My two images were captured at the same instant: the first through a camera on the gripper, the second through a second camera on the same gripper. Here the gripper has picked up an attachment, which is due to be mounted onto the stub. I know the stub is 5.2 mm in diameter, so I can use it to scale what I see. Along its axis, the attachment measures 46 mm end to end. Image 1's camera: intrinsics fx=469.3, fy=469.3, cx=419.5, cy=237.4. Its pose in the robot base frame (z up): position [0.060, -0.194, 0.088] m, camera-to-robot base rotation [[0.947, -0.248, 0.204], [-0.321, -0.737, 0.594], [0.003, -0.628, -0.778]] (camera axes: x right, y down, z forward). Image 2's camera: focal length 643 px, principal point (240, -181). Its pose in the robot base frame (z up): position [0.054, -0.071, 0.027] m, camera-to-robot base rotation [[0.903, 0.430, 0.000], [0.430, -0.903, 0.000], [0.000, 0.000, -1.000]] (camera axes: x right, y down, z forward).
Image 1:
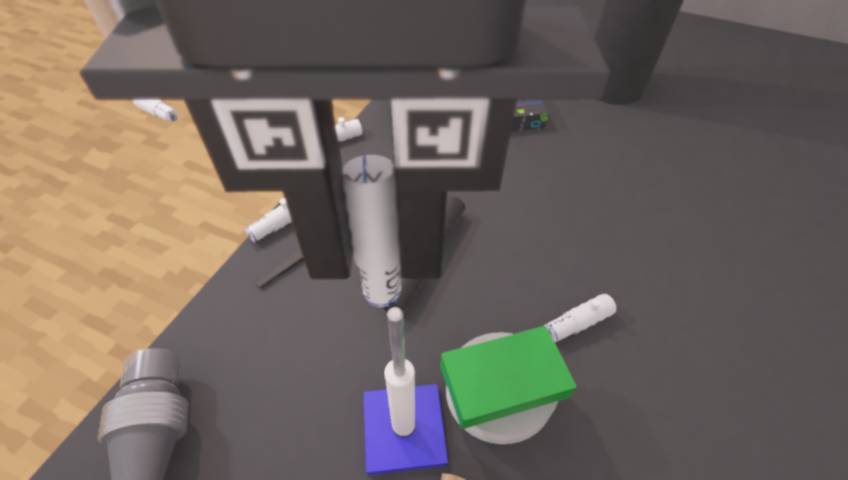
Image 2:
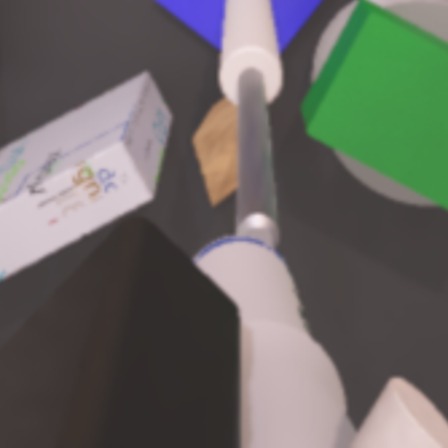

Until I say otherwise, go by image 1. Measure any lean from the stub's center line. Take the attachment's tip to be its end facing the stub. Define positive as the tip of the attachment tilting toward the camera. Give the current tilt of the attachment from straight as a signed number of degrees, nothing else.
9.8

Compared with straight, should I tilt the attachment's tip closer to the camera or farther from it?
Farther from the camera.

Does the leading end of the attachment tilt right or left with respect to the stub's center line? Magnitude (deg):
0.3° right

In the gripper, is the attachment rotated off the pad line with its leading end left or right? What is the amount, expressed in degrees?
1.4° right
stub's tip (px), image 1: (395, 312)
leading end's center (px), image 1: (382, 292)
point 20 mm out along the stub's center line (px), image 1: (392, 279)
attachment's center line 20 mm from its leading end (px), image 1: (377, 245)
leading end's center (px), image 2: (237, 296)
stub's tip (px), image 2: (258, 240)
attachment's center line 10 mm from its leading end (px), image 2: (247, 365)
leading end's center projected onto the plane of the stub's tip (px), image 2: (237, 220)
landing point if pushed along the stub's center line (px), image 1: (384, 312)
